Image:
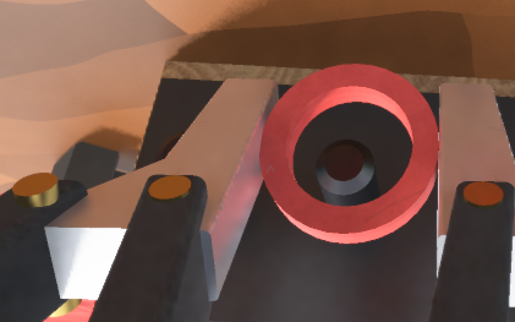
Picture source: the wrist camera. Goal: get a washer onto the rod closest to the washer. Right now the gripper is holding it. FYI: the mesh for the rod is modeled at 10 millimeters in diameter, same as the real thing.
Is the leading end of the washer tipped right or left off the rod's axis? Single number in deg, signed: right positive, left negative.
1.3
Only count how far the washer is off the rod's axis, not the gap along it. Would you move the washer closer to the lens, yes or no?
No
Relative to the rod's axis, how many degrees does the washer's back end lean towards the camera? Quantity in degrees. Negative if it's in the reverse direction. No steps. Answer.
2.6
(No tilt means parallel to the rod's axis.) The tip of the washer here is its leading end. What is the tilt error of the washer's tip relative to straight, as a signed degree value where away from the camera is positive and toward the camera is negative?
+2.6°
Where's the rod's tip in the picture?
(344, 162)
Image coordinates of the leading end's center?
(353, 157)
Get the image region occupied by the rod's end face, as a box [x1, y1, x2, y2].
[324, 144, 363, 181]
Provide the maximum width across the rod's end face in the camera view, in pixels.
39 px
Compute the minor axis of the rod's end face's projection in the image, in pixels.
36 px
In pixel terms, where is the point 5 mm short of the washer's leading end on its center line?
(350, 145)
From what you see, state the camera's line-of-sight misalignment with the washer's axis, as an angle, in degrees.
20.7°
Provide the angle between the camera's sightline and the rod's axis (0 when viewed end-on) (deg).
23.1°
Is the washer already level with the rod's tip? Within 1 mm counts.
No
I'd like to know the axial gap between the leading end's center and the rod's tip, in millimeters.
16 mm
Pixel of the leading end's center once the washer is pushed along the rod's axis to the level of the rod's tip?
(362, 193)
